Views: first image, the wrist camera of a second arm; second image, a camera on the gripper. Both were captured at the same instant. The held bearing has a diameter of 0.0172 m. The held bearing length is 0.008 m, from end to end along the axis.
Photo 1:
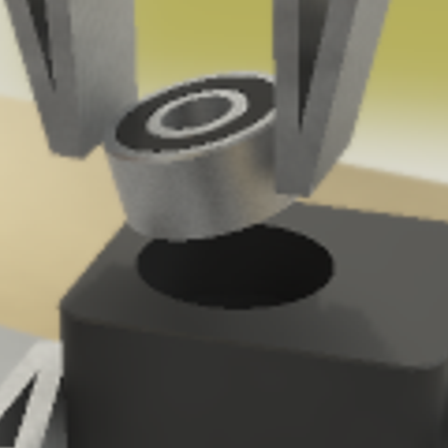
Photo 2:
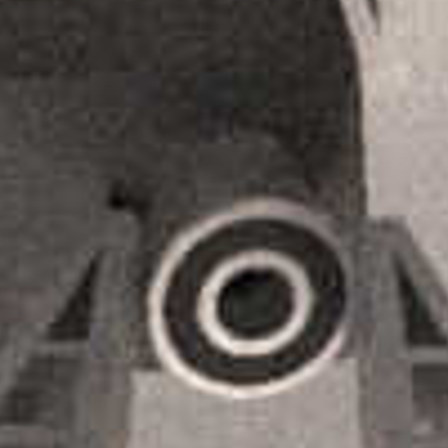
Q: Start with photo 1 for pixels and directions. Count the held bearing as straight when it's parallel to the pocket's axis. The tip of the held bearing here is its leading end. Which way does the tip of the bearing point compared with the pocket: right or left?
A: Right
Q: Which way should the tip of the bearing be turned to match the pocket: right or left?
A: Left
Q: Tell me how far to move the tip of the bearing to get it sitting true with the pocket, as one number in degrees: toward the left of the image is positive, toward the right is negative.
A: 15°
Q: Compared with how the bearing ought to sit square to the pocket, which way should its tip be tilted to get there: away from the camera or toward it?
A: Toward it
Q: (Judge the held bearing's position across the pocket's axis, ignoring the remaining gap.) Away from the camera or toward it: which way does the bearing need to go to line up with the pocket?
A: toward
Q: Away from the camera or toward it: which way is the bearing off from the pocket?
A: away
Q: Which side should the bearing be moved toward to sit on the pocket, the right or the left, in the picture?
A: right
